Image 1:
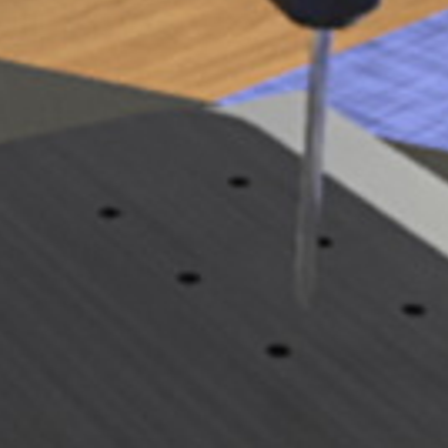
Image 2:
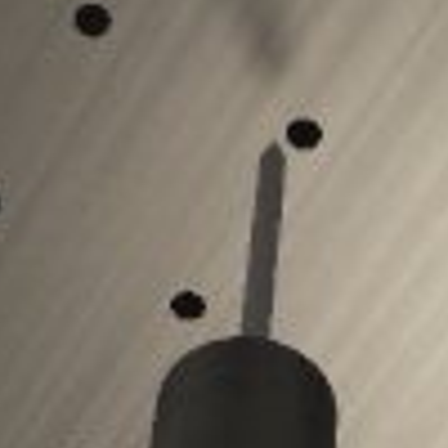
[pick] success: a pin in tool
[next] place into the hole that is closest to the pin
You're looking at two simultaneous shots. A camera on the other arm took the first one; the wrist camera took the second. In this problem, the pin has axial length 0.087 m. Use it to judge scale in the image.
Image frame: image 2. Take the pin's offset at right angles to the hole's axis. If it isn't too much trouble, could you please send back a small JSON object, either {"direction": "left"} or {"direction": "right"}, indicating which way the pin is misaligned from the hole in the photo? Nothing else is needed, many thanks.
{"direction": "left"}

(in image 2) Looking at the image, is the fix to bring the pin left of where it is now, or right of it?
The fix is to bring it right.

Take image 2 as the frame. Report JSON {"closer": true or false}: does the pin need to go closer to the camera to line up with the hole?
{"closer": false}

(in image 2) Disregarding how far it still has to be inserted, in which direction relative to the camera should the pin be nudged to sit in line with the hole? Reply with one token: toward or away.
away
